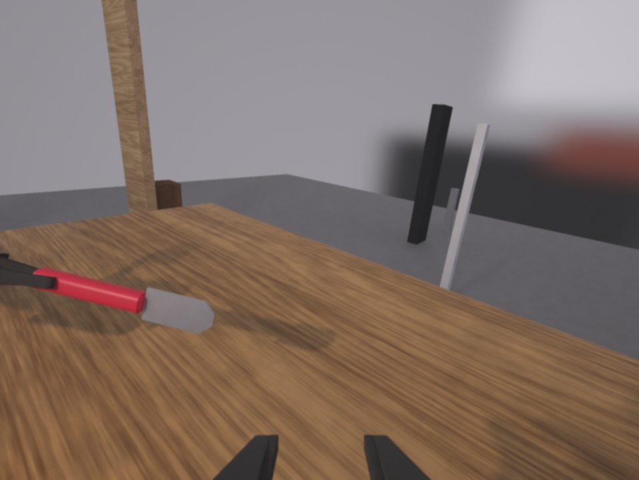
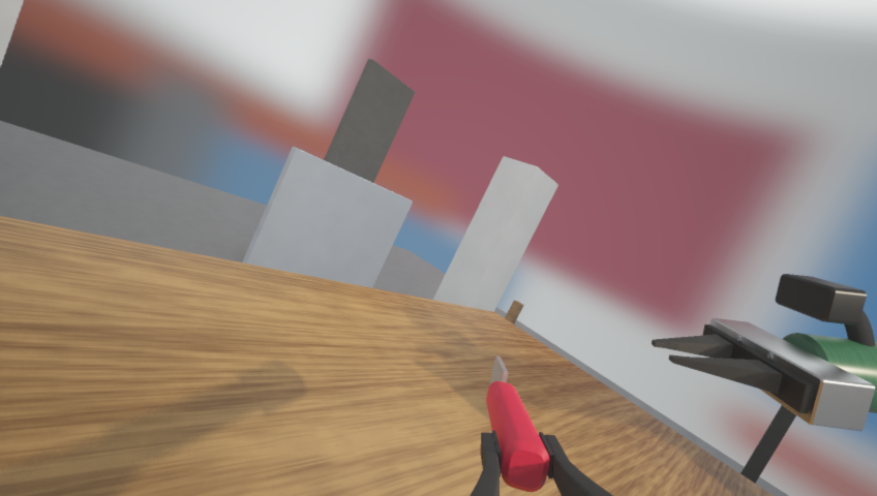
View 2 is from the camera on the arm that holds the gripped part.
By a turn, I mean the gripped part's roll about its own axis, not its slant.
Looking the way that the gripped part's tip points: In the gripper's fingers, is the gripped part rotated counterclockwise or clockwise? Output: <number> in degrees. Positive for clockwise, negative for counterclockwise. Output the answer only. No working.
12

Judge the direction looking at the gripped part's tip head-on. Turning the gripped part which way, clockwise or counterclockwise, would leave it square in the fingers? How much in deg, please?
clockwise, 12 degrees
